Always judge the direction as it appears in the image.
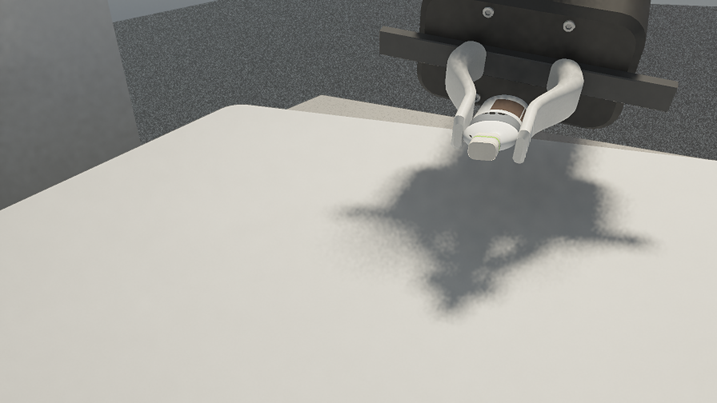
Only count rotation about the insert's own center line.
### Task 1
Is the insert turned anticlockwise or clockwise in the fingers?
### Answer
Anticlockwise
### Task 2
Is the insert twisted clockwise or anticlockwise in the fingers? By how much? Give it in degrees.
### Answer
Anticlockwise, 9°
